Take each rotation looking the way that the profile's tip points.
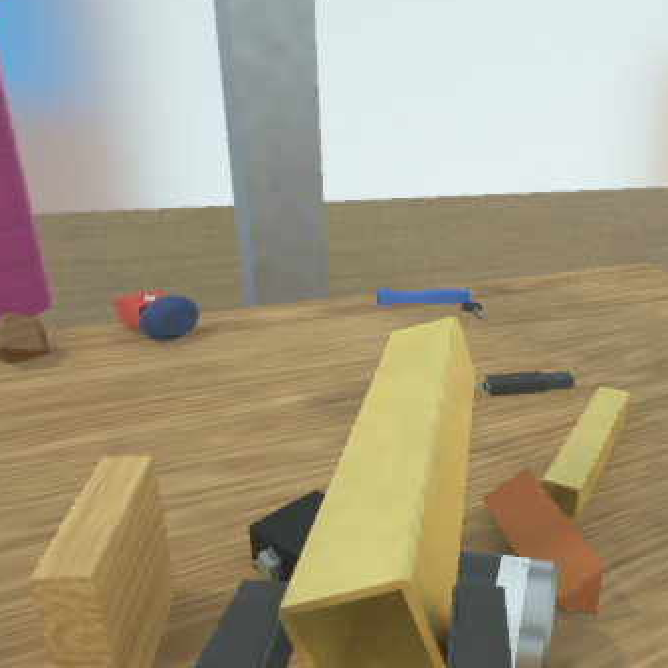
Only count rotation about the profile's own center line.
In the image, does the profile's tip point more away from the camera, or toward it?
away
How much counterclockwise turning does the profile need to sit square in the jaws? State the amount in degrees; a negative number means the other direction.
-19
